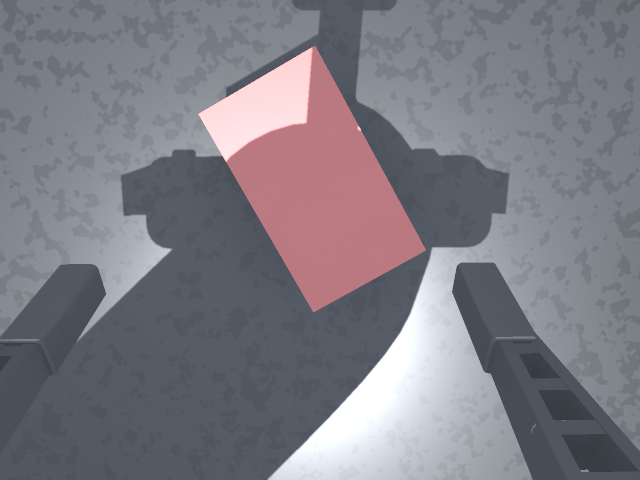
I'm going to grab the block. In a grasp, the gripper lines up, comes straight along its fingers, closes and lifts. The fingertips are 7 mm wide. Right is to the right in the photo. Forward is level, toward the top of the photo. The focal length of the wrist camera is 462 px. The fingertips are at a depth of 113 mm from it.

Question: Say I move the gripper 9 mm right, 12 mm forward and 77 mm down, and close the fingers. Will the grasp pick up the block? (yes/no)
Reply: yes
